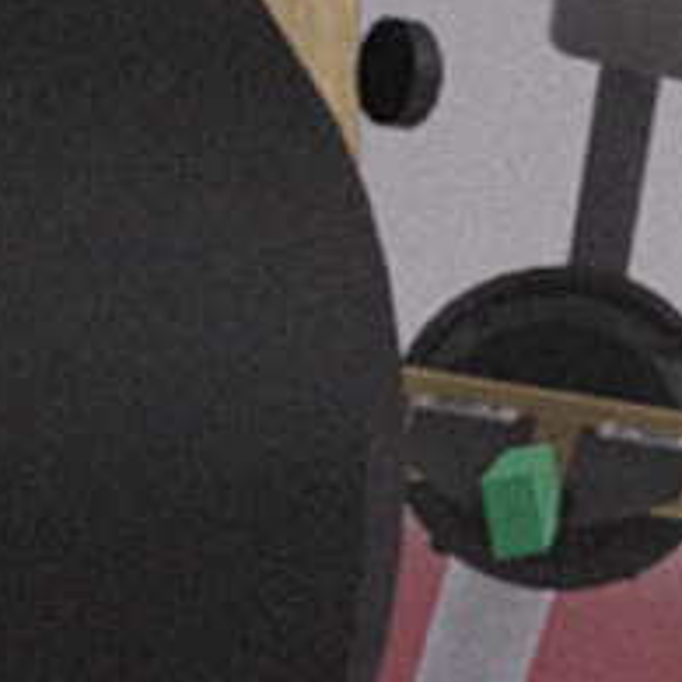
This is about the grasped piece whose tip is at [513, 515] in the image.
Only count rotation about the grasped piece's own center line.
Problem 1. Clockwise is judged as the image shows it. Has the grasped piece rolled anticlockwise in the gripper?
Yes

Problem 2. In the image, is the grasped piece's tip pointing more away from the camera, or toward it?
Toward

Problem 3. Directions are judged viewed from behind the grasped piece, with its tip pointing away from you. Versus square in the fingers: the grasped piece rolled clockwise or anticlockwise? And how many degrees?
Clockwise, 19.1°

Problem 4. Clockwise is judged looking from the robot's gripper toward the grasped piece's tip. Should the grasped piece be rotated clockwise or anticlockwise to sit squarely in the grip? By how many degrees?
Anticlockwise, 19.1°

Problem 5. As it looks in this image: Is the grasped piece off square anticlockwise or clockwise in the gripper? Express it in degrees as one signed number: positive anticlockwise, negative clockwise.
19.1
